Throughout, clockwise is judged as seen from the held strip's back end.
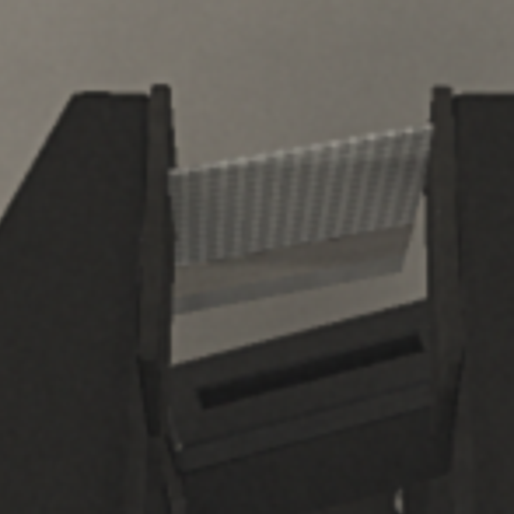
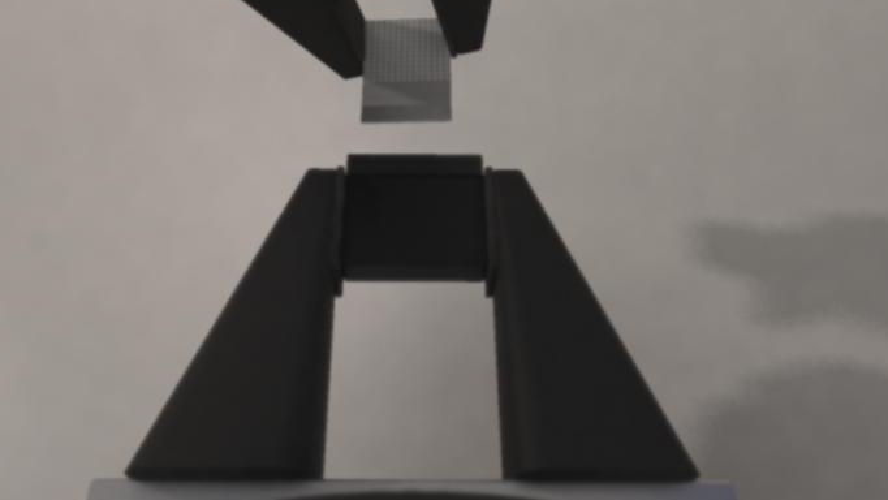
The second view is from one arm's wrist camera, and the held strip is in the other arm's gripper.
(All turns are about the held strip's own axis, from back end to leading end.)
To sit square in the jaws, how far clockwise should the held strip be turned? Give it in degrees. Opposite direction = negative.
13
